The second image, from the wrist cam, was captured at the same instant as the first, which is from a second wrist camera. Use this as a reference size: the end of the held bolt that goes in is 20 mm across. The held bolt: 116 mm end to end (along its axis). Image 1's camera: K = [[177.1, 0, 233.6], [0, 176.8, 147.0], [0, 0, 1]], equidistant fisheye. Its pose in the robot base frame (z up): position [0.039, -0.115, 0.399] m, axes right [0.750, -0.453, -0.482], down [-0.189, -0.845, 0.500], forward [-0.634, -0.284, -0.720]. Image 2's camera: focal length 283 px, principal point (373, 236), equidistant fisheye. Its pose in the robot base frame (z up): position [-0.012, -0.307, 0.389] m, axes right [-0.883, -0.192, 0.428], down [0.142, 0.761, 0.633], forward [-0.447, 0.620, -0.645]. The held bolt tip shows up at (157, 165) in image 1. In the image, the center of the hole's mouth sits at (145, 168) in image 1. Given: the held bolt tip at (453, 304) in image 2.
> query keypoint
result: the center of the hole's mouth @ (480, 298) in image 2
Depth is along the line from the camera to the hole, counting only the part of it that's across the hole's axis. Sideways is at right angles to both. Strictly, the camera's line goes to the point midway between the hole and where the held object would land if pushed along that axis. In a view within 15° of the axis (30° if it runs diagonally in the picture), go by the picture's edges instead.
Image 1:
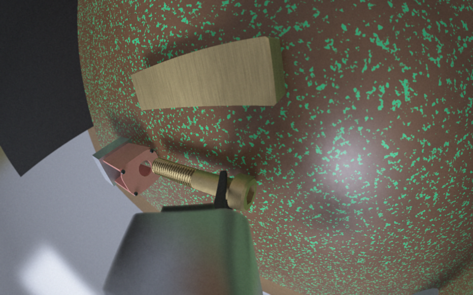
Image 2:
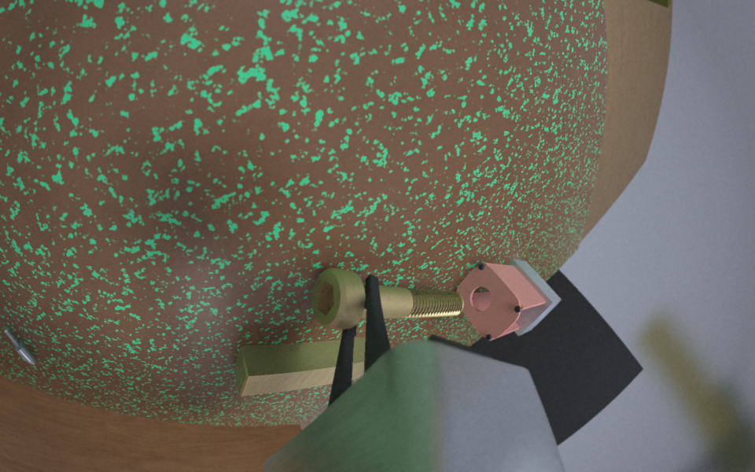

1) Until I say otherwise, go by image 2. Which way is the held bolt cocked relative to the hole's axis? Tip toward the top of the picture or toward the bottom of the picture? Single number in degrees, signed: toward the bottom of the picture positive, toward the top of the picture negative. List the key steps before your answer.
Tip at (453, 304)
50 mm back along its center line: (412, 303)
If it were straight, that would be at (411, 308)
The difference has a component of 4.7 px toward the top of the picture
At about 1.52 px/mm, that's 4.7 / 1.52 = 3.1 mm
Its tail end leans asin(3.1 / 50) = 4° that way, so its tip points toward the bottom of the picture
Final answer: +4
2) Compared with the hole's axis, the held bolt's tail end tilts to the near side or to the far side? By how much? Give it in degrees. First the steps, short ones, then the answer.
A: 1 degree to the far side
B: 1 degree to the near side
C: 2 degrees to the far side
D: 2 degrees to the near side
If it were straight, the held bolt would be seen about 34° from end-on
It's seen about 32° from end-on
Its tail end leans 34 - 32 = 2° to the near side, so its tip points to the far side
Final answer: D
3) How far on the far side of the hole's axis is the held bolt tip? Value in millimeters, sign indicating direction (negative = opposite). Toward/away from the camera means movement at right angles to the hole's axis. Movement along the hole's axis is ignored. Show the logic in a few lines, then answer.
Image 2: tip at (453, 304), hole at (480, 298)
Image 1: tip at (157, 165), hole at (145, 168)
Let g be the gap along the axis, d the offset away from image 2's camera, and s the offset downward in image 2
s ≈ 1.9 mm
In image 2 it looks 21.5 mm out along the axis: 0.48 g + 0.88 d - 0.01 s = 21.5
In image 1 it looks 12.4 mm out along the axis: 0.55 g - 0.22 d - 0.8 s = 12.4
Solving: g = 28.8 mm, d = 8.7 mm
Final answer: +8.7
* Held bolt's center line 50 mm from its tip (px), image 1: (188, 176)
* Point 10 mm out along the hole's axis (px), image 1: (149, 170)
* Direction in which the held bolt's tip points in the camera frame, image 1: [-0.88, -0.15, 0.44]
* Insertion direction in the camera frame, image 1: [-0.86, -0.11, 0.50]
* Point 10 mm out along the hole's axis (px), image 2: (474, 299)
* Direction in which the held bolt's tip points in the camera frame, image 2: [0.75, 0.19, 0.64]
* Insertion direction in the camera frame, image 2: [0.76, 0.13, 0.63]
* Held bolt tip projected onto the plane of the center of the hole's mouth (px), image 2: (471, 302)
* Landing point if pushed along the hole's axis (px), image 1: (145, 161)
